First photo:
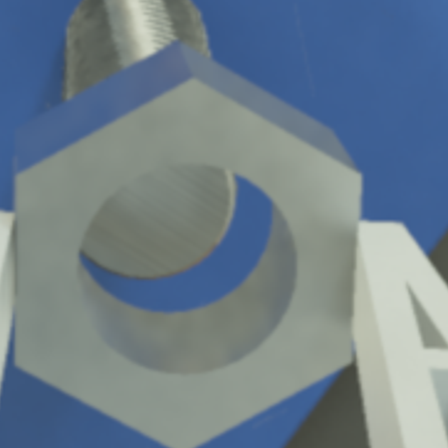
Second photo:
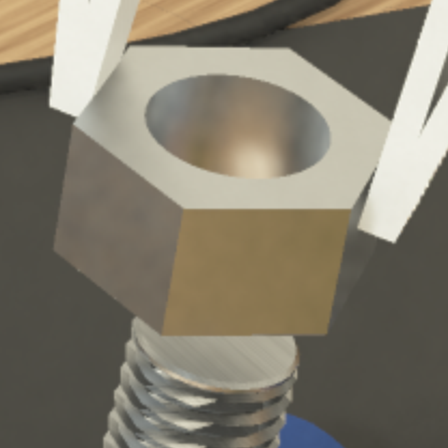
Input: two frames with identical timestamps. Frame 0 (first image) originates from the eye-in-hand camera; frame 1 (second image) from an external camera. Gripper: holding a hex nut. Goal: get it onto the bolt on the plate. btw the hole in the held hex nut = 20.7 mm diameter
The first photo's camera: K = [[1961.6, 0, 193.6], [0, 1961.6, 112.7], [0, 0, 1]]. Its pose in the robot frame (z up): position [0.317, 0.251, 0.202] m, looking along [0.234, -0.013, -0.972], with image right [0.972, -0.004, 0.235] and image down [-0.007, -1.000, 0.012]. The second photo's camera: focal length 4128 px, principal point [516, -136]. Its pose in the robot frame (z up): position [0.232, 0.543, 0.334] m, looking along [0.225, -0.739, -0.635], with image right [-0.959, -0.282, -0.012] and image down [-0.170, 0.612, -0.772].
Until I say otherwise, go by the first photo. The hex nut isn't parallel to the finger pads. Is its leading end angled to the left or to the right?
left

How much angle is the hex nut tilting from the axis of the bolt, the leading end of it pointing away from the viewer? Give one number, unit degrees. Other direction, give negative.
3

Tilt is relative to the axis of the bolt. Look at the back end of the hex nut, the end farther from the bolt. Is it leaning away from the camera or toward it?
Toward it

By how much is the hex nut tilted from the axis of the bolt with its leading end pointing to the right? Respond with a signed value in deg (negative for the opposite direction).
-3

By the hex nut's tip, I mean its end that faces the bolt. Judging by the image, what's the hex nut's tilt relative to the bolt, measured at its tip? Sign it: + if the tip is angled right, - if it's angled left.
-3°

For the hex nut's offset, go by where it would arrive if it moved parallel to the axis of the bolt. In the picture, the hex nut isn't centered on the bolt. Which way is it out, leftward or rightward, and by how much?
Rightward, 2.5 mm

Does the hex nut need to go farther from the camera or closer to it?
Farther from the camera, by 2.2 mm.
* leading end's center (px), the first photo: [171, 216]
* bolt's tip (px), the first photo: [146, 199]
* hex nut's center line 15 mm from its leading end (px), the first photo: [185, 263]
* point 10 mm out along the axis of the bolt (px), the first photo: [148, 232]
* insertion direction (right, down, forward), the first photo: [-0.05, -0.30, 0.95]
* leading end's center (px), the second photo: [215, 252]
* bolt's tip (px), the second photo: [218, 336]
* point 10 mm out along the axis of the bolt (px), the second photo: [237, 263]
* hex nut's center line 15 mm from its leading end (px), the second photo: [235, 140]
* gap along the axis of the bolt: 11.9 mm
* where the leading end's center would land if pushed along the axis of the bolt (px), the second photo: [193, 339]
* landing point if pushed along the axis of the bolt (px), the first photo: [167, 177]
